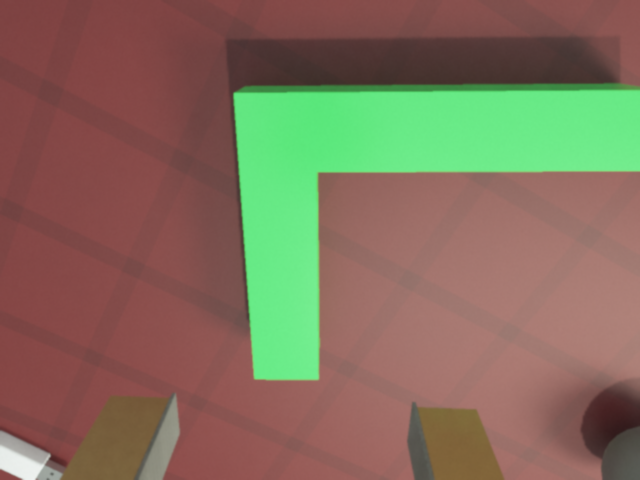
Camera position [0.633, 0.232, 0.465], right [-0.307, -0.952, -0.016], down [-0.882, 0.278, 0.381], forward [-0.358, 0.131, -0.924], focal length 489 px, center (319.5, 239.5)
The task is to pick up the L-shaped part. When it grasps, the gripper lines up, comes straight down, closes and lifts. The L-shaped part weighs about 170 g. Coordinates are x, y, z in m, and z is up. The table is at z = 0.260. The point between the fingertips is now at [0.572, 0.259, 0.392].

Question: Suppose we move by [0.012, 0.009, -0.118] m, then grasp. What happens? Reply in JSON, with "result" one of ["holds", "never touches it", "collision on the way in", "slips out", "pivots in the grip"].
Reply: {"result": "holds"}

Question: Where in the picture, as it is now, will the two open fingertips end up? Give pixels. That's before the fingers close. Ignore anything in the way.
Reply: [226, 190] and [335, 194]

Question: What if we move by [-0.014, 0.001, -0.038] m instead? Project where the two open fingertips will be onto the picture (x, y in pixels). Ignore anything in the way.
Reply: [236, 354] and [397, 359]

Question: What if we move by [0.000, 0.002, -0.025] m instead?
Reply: [199, 341] and [384, 348]

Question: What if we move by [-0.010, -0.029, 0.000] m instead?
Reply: [340, 418] and [572, 426]

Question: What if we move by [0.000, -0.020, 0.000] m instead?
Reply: [275, 388] and [513, 397]

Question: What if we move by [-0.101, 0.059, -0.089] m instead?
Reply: [206, 472] and [304, 475]
